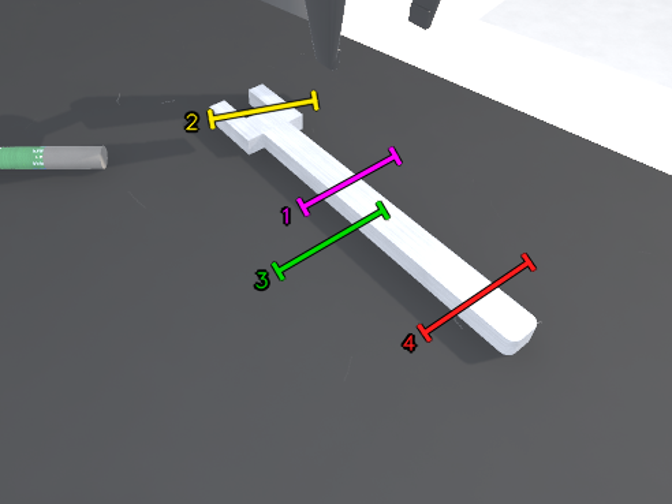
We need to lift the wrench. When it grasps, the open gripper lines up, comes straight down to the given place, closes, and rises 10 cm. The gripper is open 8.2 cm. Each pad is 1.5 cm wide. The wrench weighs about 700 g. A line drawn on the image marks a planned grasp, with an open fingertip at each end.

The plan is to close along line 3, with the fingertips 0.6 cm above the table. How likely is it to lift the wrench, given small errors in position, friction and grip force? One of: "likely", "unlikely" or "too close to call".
unlikely
